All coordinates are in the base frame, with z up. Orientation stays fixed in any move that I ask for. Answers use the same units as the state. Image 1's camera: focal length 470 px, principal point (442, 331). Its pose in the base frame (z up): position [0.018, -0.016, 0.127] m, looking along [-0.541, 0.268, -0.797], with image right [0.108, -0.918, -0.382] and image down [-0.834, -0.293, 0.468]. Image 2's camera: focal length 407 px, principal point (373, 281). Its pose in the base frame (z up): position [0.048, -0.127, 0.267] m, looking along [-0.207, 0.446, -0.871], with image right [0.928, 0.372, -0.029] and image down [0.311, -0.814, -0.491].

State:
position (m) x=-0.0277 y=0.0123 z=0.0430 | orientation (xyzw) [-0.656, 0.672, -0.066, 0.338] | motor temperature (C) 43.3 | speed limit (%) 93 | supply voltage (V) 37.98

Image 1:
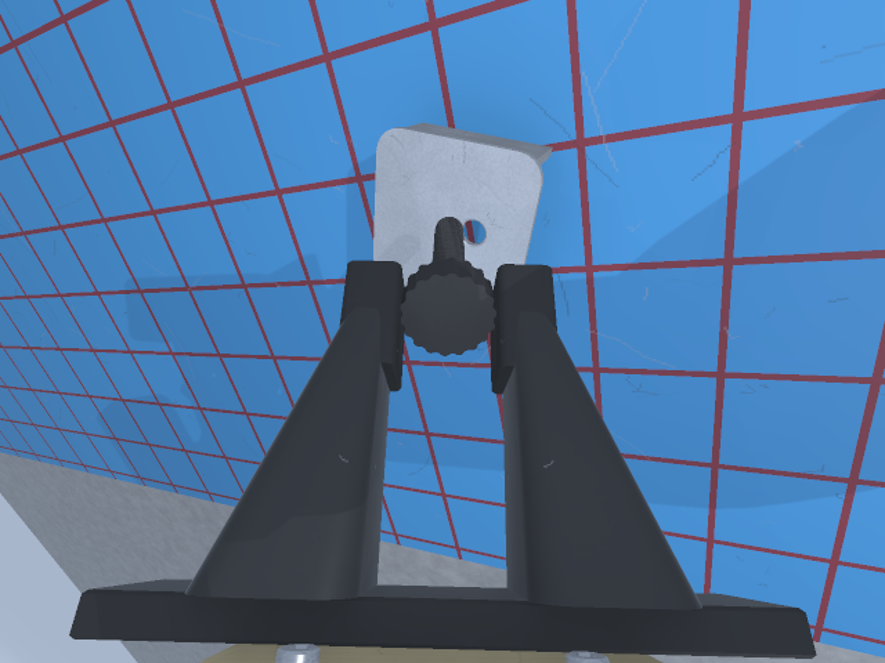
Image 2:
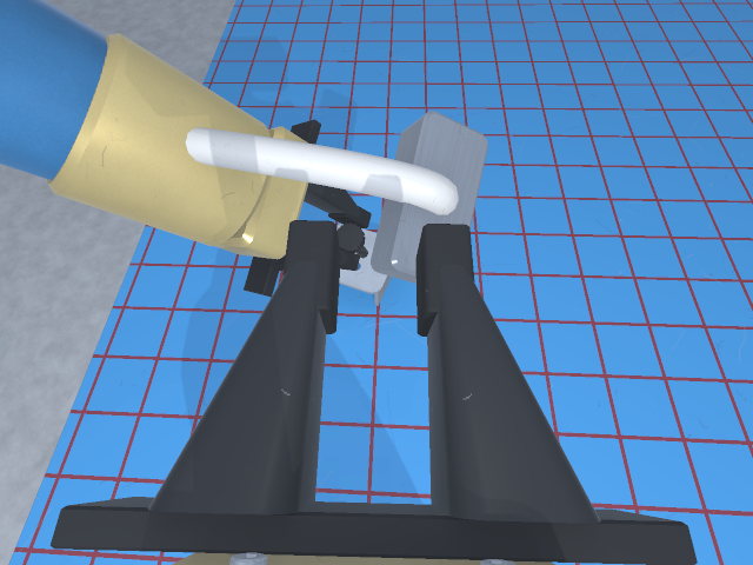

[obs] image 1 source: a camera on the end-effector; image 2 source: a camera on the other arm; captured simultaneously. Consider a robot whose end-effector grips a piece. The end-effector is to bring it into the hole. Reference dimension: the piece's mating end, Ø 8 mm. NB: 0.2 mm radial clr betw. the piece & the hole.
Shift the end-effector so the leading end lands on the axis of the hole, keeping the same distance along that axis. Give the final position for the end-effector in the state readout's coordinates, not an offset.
x=-0.0355 y=0.0117 z=0.0430
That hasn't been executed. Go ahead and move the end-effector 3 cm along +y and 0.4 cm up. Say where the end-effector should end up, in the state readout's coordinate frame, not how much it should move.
x=-0.0277 y=0.0423 z=0.0470
